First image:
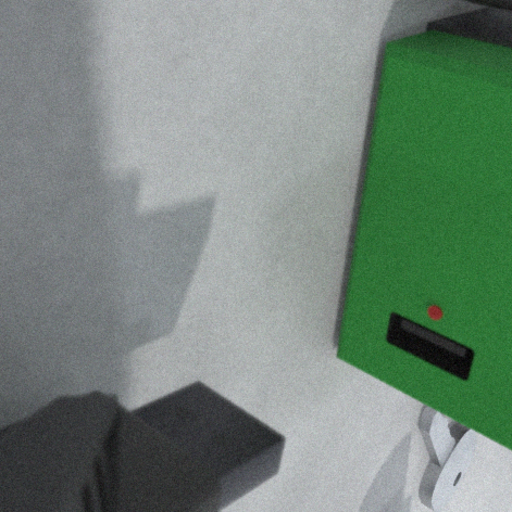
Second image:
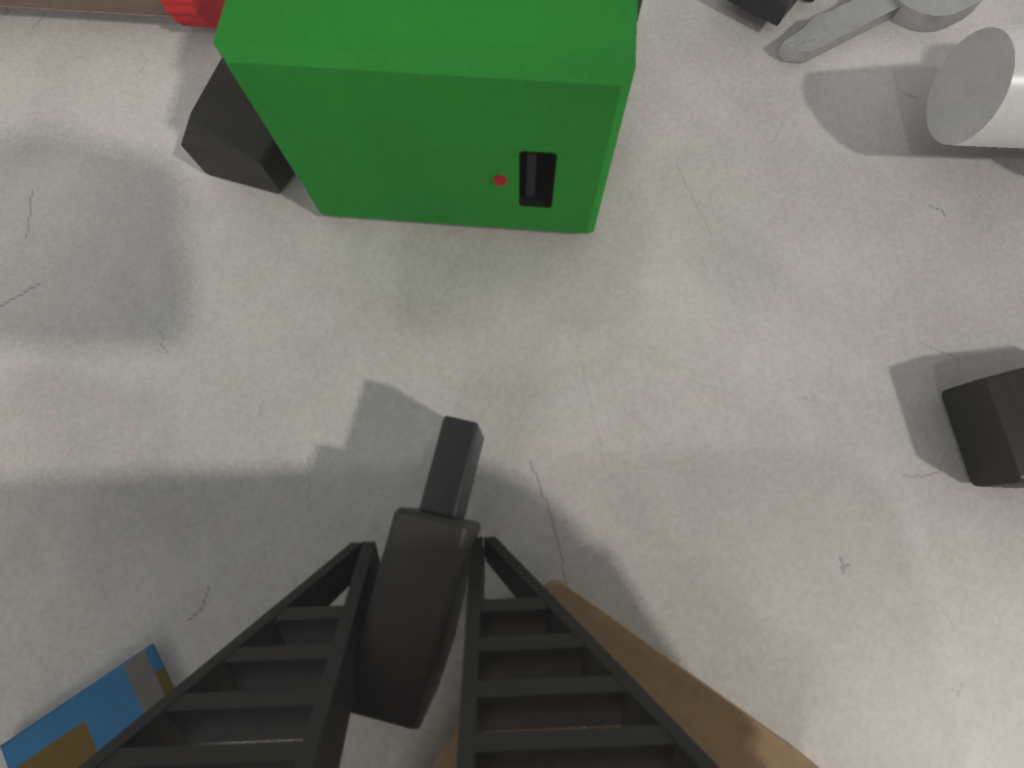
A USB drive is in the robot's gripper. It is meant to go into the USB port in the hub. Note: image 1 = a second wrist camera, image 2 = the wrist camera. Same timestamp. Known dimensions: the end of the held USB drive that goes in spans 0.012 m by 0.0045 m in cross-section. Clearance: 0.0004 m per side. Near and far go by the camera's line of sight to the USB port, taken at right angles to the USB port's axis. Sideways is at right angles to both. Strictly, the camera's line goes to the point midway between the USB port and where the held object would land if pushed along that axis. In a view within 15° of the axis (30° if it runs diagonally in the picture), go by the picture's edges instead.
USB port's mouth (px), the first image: (428, 345)
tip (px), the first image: (237, 425)
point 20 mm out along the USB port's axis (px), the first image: (346, 414)
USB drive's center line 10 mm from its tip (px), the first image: (167, 462)
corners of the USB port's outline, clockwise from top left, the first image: (390, 310), (475, 350), (467, 382), (384, 341)
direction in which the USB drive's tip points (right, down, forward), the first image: [0.66, -0.16, 0.74]
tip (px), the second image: (466, 426)
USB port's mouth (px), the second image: (536, 181)
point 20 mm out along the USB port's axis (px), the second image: (525, 306)
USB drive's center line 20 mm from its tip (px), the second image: (427, 578)
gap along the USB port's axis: 37 mm
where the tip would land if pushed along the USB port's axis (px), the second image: (492, 191)
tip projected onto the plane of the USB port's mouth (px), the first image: (417, 294)
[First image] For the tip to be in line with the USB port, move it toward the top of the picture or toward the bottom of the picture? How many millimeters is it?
6 mm down
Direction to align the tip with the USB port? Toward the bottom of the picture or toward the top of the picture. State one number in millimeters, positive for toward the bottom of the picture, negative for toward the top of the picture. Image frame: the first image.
+6
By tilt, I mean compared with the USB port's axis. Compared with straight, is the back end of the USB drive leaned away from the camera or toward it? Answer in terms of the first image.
Toward the camera
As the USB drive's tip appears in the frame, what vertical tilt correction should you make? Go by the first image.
Tip tilted up
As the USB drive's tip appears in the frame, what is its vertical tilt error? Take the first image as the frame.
Tip tilted down
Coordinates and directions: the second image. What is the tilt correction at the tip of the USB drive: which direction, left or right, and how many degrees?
Left, 8°
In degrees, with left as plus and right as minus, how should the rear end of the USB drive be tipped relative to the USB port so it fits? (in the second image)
-8°
